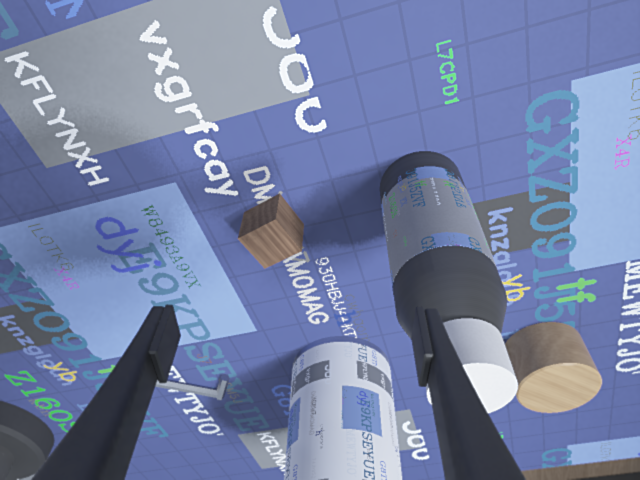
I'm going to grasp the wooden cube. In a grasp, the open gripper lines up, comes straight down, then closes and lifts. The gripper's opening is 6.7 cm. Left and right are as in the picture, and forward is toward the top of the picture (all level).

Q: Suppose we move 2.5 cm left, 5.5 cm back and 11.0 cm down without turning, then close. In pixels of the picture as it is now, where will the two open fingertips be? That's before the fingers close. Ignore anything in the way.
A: [200, 235] and [327, 236]

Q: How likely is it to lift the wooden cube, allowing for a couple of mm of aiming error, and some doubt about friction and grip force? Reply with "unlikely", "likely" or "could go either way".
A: likely
